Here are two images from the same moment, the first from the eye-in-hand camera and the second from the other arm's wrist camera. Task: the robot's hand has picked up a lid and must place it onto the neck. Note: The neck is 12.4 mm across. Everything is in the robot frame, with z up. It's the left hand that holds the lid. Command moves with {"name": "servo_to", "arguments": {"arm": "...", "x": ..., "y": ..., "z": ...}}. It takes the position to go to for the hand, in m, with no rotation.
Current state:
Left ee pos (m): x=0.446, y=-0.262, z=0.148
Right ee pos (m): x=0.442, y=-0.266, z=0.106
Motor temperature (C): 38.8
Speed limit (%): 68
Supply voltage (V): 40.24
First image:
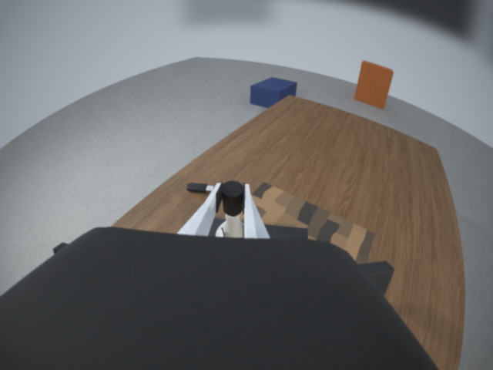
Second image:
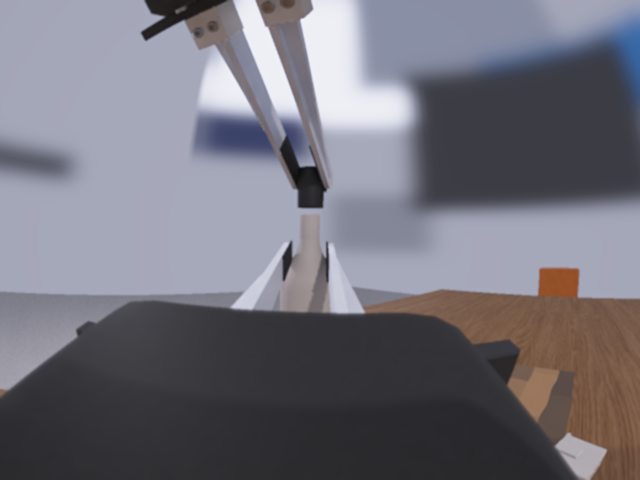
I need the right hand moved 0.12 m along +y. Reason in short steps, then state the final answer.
Now at x=0.442, y=-0.266, z=0.106
Move by x=0.000, y=0.120, z=0.000
x: 0.442 + 0.000 = 0.442
y: -0.266 + 0.120 = -0.146
z: 0.106 + 0.000 = 0.106
So: {"name": "servo_to", "arguments": {"arm": "right", "x": 0.442, "y": -0.146, "z": 0.106}}
